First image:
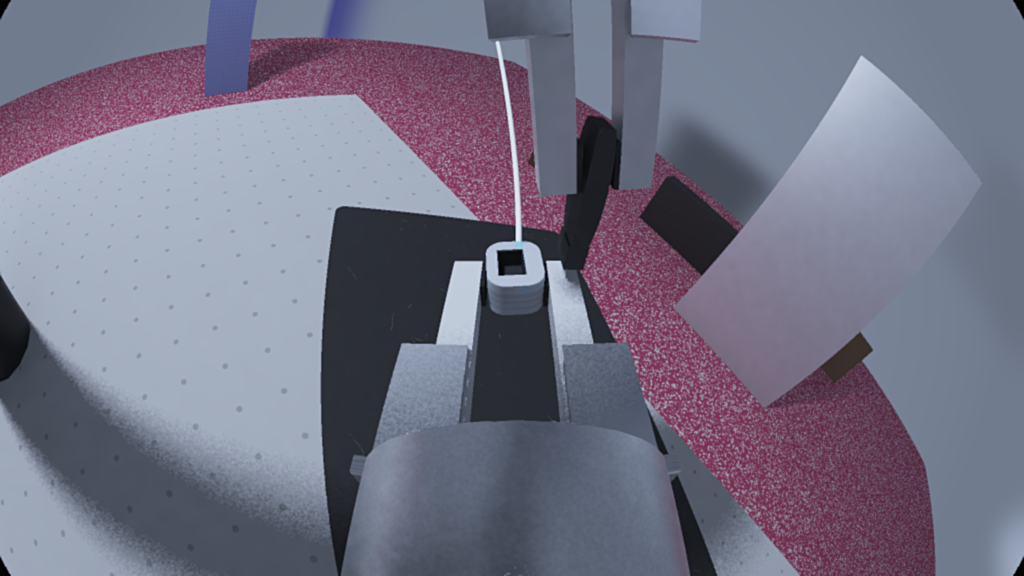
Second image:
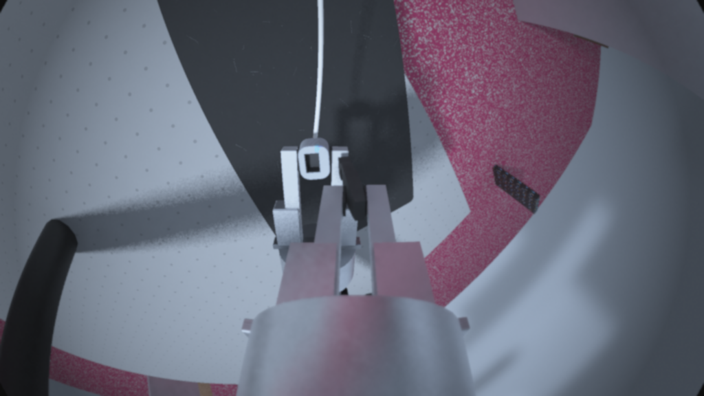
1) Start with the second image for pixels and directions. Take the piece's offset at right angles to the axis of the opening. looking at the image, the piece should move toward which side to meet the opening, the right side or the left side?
the left side
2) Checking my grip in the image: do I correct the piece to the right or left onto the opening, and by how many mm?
Left, 24 mm
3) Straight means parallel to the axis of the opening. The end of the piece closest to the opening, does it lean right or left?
It leans left.
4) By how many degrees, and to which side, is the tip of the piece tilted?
6° to the left
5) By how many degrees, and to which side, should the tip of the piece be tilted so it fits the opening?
6° to the right
